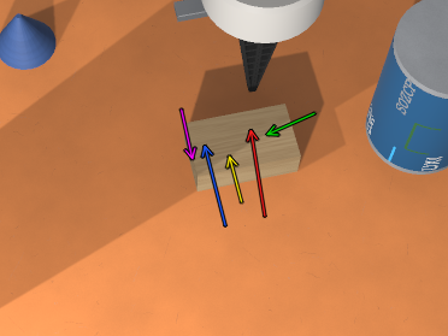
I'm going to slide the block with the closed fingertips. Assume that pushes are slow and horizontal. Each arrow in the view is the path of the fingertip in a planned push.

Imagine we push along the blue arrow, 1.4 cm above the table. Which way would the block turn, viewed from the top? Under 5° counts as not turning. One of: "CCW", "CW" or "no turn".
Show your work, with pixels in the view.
The push goes from (225, 225) to (204, 146).
In the view, it goes mostly up.
The center of mass is at (241, 147).
The push's line passes left of the center of mass.
Pushing up, left of the center of mass, turns it clockwise.
Answer: CW
